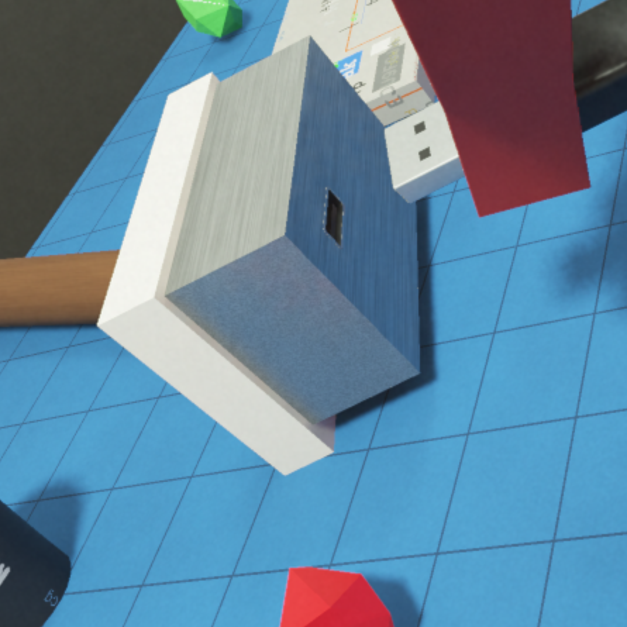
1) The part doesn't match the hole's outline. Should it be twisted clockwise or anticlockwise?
clockwise

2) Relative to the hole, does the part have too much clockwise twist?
No.

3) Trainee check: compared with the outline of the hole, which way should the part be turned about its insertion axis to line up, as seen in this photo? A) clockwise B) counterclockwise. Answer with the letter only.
A

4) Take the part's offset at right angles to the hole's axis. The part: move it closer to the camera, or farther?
Farther

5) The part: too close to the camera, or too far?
Too close
